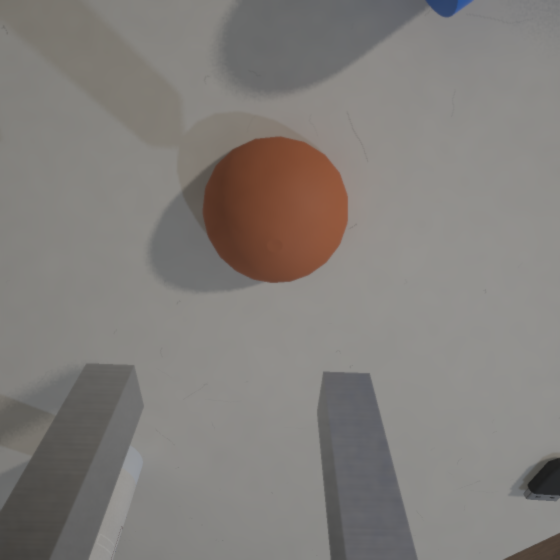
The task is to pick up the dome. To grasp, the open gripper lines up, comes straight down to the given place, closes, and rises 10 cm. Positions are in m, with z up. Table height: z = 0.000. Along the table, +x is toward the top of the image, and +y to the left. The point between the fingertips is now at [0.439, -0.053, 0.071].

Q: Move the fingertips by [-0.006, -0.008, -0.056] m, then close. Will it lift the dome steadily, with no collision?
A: No

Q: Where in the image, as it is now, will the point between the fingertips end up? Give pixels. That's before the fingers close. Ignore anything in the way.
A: [267, 290]

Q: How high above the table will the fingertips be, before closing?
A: 0.016 m
